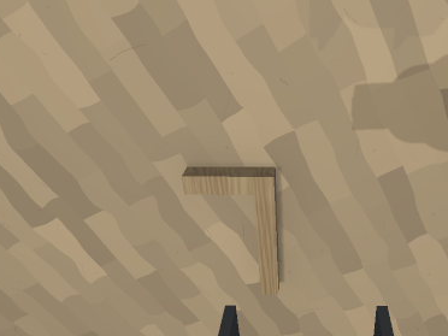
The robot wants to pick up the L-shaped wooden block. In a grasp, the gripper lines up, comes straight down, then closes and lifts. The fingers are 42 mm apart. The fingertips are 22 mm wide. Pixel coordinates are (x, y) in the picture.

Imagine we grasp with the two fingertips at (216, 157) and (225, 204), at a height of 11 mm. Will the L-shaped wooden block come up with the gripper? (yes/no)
yes
